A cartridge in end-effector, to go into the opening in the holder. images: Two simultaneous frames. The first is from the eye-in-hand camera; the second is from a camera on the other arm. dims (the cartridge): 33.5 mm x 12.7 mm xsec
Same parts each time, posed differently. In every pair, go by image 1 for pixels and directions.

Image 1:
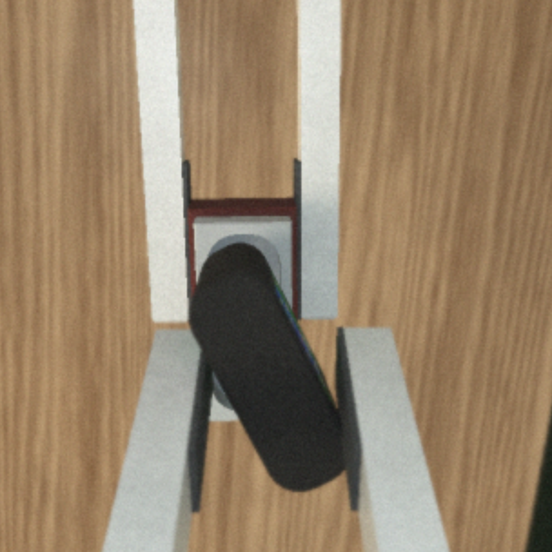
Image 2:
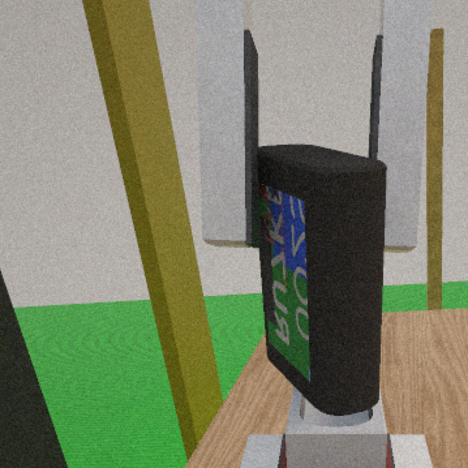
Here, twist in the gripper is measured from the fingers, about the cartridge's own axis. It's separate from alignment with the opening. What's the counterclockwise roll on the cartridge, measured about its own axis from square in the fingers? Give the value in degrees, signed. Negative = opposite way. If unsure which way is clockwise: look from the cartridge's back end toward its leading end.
26
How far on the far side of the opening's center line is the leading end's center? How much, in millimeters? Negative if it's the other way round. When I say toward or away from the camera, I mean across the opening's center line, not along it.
0.2
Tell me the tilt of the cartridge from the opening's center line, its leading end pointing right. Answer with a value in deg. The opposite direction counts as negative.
-1
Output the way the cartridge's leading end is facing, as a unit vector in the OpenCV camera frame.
[-0.05, -0.26, 0.96]

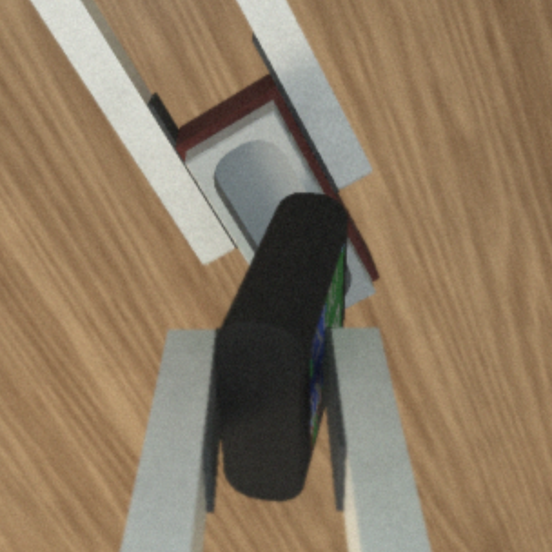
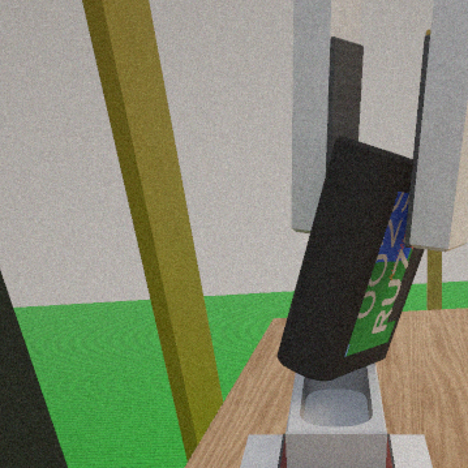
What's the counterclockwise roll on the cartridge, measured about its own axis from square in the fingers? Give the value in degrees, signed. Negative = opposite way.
1
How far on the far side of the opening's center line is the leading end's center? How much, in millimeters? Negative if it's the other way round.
8.1
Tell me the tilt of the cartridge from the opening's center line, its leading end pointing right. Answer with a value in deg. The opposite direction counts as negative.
16
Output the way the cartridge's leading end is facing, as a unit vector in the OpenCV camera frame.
[0.21, -0.61, 0.76]
